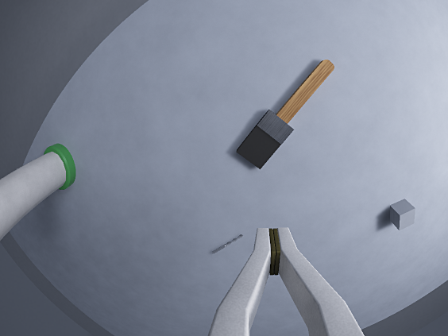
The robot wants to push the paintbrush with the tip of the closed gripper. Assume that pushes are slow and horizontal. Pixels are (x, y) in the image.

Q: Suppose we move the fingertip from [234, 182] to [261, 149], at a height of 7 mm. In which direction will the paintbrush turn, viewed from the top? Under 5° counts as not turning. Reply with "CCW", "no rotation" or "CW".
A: no rotation

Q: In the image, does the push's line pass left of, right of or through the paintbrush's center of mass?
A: Through it
